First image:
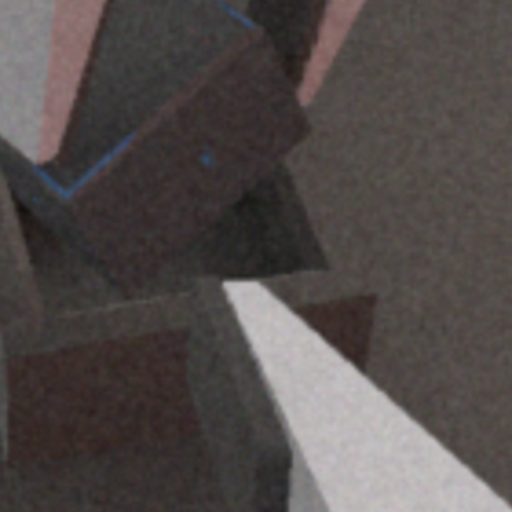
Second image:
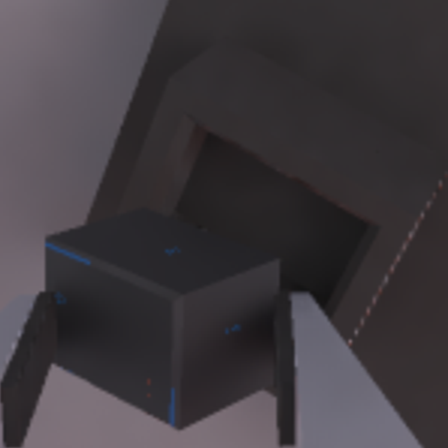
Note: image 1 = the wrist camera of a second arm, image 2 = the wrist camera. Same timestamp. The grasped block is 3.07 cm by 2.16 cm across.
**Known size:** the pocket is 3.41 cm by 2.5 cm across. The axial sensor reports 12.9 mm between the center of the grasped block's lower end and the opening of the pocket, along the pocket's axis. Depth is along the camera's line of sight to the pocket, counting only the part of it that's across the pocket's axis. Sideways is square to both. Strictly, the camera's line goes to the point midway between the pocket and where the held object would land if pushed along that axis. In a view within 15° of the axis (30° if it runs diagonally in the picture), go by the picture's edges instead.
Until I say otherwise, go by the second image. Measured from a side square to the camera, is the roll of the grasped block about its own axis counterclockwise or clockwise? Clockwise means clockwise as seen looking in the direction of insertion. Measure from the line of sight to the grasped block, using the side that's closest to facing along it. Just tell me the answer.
Clockwise
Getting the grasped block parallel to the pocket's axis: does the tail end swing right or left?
Right
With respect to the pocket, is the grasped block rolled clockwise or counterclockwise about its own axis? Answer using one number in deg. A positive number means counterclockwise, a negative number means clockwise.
24
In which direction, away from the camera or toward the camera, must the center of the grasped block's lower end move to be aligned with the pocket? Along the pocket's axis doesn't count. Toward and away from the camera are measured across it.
Toward
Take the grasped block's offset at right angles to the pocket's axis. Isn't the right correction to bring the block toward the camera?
Yes
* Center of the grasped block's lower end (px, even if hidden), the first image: [167, 172]
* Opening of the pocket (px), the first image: [152, 209]
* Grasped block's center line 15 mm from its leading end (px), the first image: [128, 104]
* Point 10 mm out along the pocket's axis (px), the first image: [155, 158]
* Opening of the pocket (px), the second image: [250, 234]
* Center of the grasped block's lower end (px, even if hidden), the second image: [210, 291]
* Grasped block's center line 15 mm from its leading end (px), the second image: [143, 317]
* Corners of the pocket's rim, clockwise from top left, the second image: [190, 127], [366, 229], [308, 336], [144, 238]
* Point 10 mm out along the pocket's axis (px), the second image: [227, 260]
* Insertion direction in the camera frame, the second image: [0.37, -0.38, 0.85]
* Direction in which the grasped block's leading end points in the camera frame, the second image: [0.66, -0.19, 0.73]
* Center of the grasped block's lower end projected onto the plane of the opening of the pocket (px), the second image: [241, 256]
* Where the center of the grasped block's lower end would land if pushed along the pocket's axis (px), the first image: [164, 238]
